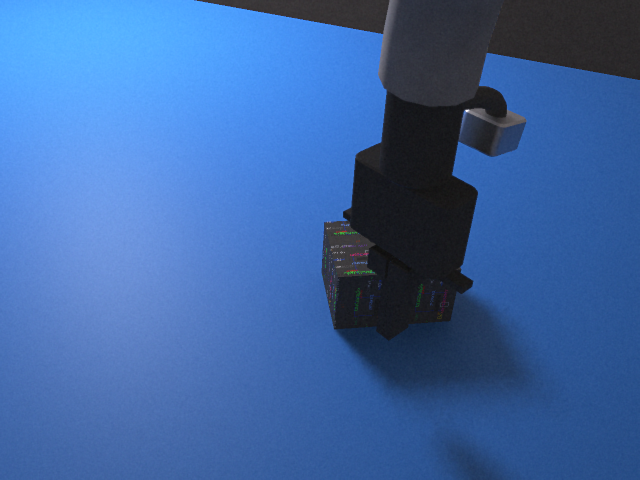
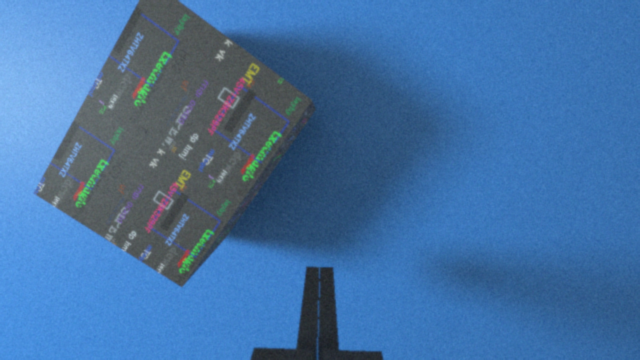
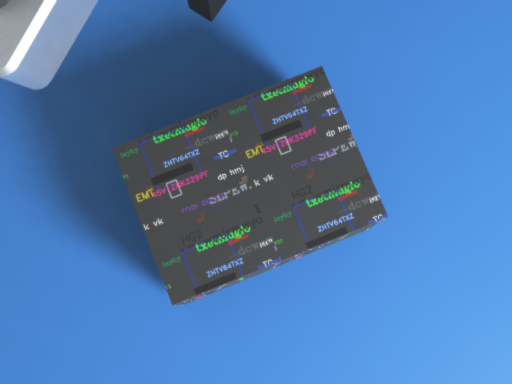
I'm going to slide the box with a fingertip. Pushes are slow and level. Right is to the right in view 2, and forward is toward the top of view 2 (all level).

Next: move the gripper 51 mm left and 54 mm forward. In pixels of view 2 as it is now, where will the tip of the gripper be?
[203, 173]

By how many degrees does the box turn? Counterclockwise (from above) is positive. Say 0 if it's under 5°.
0

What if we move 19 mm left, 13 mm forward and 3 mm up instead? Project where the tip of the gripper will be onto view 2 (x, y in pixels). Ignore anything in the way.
[276, 264]

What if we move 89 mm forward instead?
[319, 91]
